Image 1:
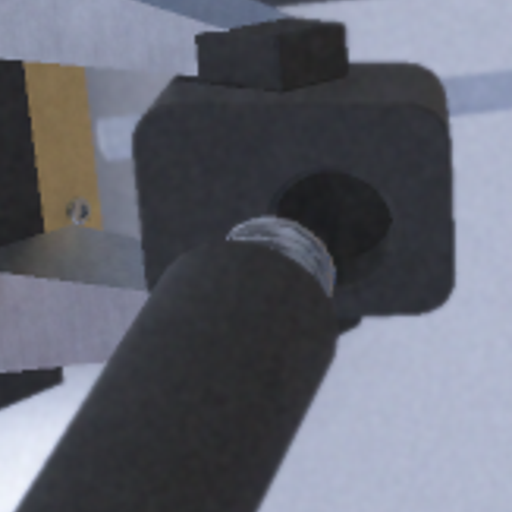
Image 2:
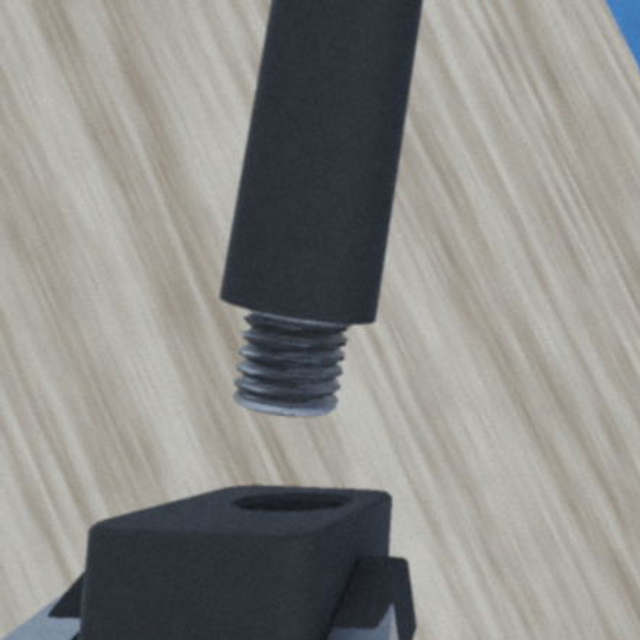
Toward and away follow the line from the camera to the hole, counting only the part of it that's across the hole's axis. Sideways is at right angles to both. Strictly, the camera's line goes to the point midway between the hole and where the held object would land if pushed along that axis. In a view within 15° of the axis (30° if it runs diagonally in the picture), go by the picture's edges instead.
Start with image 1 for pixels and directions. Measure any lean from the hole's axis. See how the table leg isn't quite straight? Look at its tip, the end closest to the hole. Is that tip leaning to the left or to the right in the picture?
Right
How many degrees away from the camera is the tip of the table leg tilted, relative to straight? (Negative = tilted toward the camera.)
-11.8°
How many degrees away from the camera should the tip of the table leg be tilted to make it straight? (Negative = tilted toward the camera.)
11.8°
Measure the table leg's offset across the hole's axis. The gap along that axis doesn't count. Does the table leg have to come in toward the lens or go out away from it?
in
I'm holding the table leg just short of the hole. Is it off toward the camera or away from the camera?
It's off away from the camera.
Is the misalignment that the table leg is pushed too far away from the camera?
Yes
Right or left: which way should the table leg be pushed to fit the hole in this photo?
It should be pushed to the right.
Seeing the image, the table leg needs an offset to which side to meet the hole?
The right
